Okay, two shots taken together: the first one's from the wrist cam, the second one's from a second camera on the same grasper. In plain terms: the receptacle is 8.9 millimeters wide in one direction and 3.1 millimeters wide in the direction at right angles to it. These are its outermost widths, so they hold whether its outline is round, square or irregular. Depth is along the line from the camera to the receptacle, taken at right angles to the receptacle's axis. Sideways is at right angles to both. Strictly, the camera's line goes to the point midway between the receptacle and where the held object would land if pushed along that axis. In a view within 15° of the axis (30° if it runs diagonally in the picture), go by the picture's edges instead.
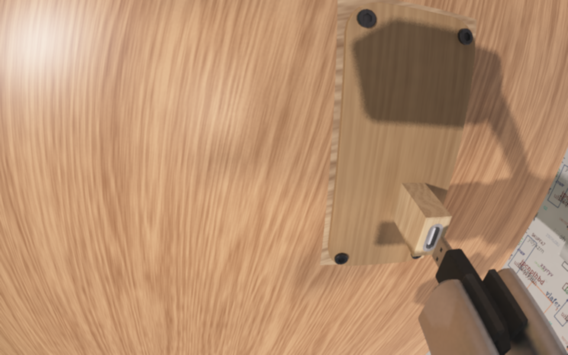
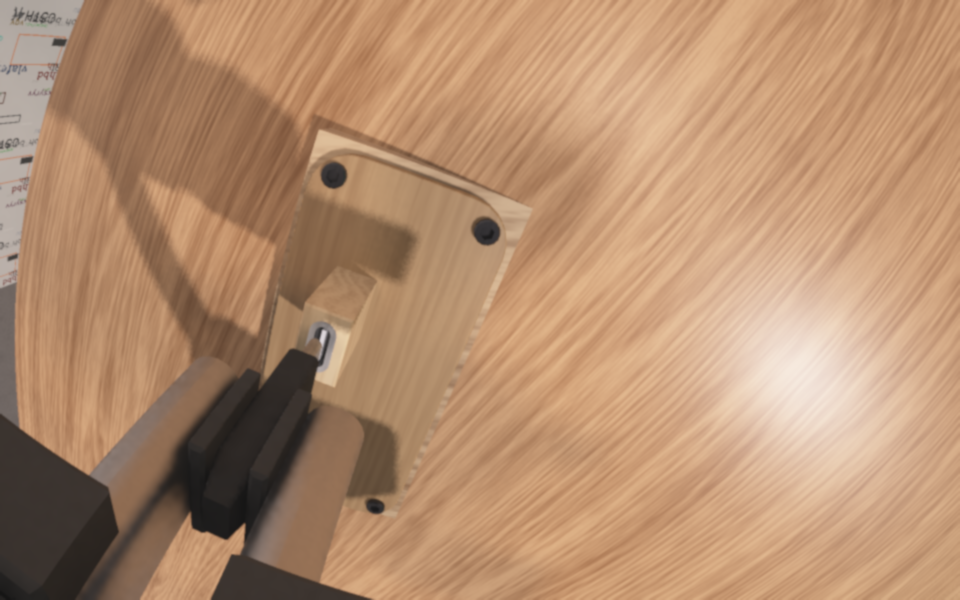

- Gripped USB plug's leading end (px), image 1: (438, 246)
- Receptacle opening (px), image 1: (432, 238)
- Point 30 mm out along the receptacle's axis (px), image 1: (476, 314)
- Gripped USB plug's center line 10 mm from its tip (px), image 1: (452, 270)
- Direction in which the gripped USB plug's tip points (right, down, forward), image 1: [0.00, -0.46, 0.89]
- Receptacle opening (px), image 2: (319, 347)
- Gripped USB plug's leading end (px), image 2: (312, 357)
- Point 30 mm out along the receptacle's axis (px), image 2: (255, 450)
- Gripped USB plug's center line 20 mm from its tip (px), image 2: (270, 424)
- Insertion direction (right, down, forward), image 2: [0.00, -0.37, 0.93]
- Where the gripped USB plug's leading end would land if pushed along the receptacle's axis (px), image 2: (319, 346)
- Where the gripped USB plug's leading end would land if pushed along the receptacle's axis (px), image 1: (432, 238)

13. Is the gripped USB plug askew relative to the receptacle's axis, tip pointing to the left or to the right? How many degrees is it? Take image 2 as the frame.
0 deg
